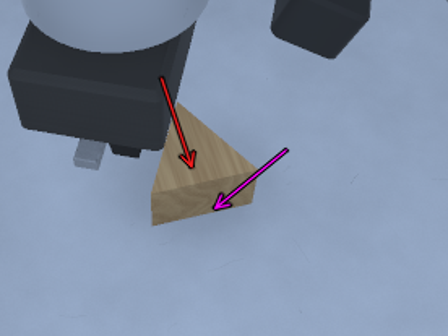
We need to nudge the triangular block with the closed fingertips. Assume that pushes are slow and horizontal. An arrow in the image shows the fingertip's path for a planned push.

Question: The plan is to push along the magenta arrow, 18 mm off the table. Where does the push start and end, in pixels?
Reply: From [286, 150] to [215, 207]

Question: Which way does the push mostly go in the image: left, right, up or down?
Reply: left

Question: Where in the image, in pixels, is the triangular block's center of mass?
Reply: [194, 171]

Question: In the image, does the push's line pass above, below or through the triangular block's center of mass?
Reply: Below it

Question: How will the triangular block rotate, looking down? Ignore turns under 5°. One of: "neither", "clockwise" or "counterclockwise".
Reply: clockwise
